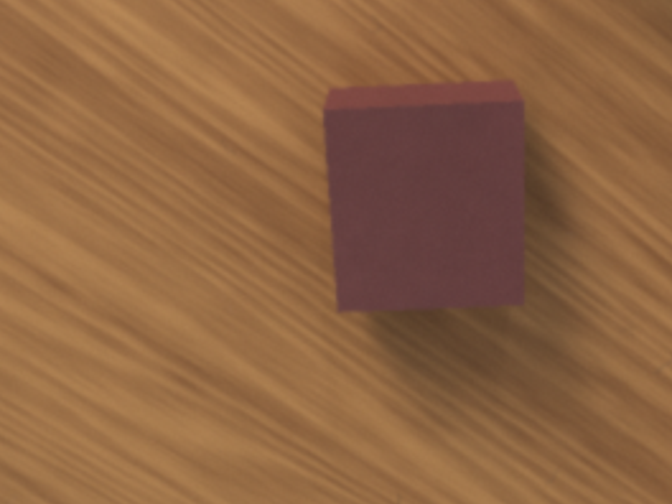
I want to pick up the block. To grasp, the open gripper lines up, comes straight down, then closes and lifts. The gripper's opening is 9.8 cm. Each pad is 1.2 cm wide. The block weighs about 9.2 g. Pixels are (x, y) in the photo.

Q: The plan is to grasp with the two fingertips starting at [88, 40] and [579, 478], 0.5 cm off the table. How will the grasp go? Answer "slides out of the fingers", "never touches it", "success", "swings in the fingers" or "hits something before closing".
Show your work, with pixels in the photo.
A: Way in: clear.
The fingers overlap it by 0.9 cm from their tips.
They meet a corner or a slope.
That's too steep for friction to hold.
Answer: slides out of the fingers
